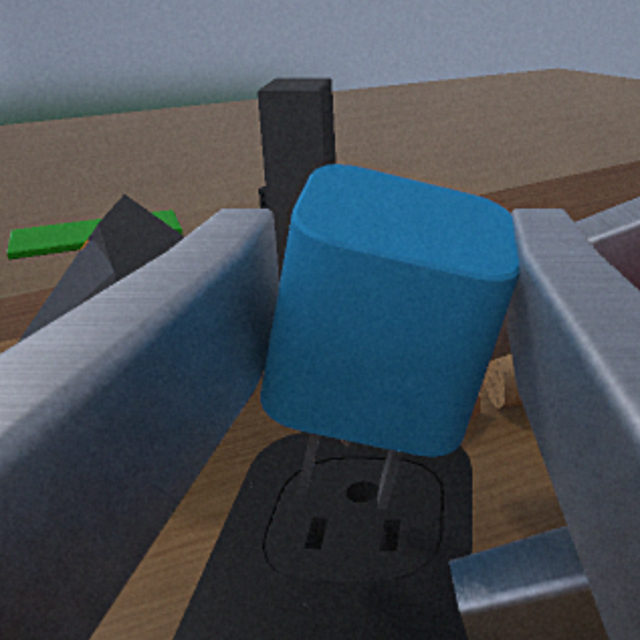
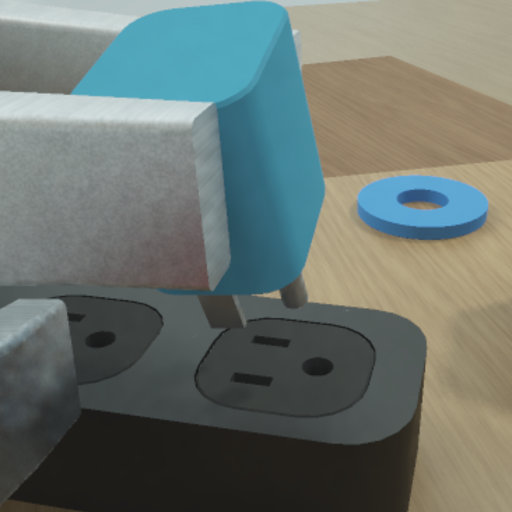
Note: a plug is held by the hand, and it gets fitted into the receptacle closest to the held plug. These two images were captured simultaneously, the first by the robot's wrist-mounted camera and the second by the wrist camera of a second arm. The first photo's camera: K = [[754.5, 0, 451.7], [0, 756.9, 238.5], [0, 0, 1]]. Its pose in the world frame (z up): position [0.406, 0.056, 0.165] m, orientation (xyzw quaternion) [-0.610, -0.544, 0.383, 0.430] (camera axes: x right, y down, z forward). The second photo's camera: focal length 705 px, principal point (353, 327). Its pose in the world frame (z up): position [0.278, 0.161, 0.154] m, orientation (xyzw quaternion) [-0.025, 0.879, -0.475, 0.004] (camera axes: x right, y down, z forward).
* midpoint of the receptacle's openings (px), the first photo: (357, 513)
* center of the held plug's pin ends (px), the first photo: (348, 465)
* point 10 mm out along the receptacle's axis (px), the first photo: (355, 465)
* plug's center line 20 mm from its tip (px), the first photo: (372, 370)
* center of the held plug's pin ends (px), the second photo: (265, 301)
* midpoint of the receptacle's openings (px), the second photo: (287, 362)
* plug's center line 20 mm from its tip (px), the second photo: (235, 214)
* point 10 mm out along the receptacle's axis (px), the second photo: (285, 318)
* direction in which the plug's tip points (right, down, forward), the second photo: [0.15, 0.68, 0.72]
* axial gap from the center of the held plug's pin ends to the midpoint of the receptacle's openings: 13.0 mm
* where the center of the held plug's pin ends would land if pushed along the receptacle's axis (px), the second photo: (268, 359)
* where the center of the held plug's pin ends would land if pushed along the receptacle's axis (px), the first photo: (352, 528)
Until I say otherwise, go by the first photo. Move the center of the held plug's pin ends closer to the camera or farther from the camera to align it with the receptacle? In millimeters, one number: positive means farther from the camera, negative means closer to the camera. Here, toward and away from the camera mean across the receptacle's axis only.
3.7
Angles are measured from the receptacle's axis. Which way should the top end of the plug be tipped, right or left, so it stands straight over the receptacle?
It should be tipped left.
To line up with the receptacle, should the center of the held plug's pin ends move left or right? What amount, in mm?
1.1 mm right
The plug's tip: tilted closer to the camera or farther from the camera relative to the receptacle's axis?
farther
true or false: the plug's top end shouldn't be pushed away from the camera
false
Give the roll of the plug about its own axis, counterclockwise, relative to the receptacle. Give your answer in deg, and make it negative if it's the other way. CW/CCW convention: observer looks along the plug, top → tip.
1
